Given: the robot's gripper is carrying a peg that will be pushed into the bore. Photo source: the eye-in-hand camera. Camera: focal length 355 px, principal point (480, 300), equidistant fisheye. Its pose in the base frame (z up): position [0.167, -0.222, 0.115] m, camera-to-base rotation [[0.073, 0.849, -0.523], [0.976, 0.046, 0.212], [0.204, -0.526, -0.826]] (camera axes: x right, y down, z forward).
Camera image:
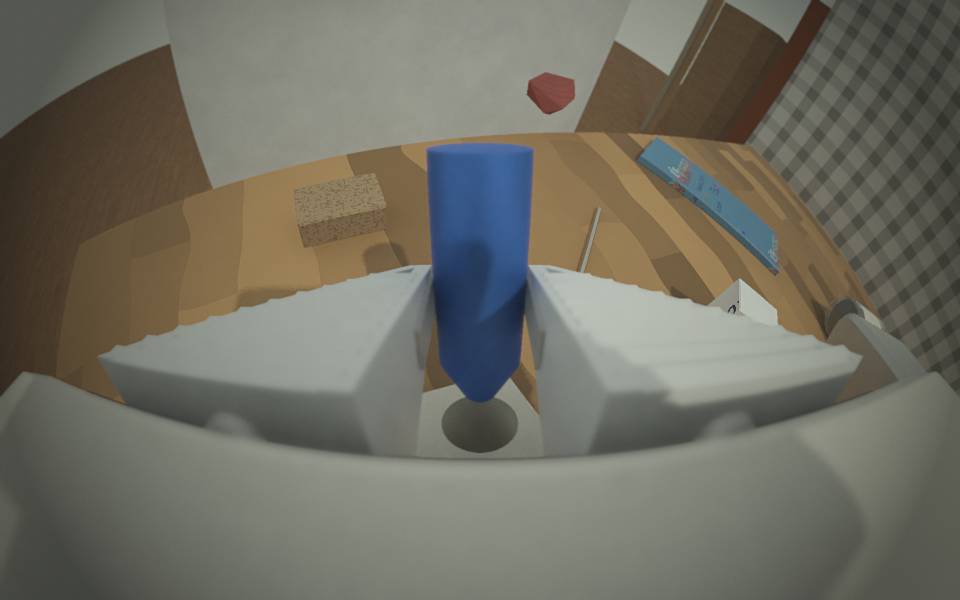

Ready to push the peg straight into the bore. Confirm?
Yes. It's lined up and straight, so push it straight in.

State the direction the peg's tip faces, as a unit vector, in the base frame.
[0.47, 0.15, -0.87]

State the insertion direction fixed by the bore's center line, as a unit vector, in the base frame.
[0.47, 0.14, -0.87]

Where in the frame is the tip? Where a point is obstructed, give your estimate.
(479, 390)

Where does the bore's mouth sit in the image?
(479, 421)

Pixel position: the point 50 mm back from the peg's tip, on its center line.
(479, 150)

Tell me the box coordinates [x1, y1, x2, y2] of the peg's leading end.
[463, 379, 496, 402]

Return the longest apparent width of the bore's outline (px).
77 px

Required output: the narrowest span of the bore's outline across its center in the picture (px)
58 px

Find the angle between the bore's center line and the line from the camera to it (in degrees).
40 degrees

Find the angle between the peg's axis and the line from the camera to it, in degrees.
45 degrees

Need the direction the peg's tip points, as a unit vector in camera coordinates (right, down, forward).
[0.00, 0.86, 0.50]

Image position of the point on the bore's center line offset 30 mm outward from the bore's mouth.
(481, 317)

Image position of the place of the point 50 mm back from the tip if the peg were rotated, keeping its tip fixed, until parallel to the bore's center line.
(482, 150)
